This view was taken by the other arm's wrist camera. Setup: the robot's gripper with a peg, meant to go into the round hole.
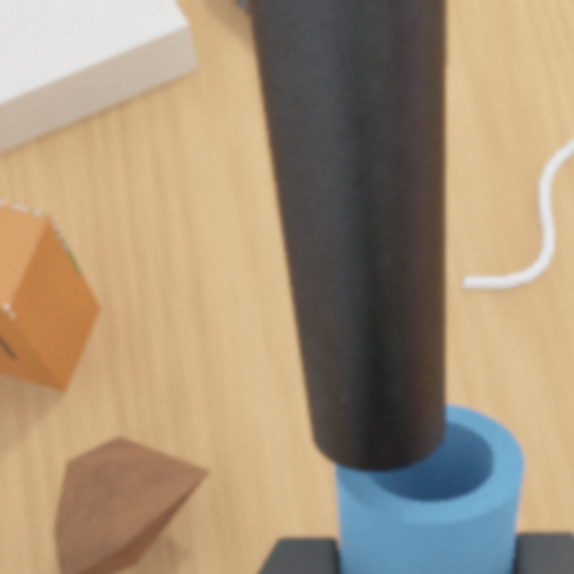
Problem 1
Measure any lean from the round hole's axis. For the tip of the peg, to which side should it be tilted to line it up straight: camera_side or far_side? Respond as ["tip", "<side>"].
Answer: ["tip", "camera_side"]
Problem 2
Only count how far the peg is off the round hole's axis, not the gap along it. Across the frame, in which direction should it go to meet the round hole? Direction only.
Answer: right
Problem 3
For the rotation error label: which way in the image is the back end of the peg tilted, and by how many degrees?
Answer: Left, 2.2°
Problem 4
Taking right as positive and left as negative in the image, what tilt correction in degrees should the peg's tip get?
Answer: -2.2°
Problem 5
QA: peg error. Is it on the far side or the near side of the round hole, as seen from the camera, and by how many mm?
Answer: Near side, 2.4 mm
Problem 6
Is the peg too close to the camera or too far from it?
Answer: Too close
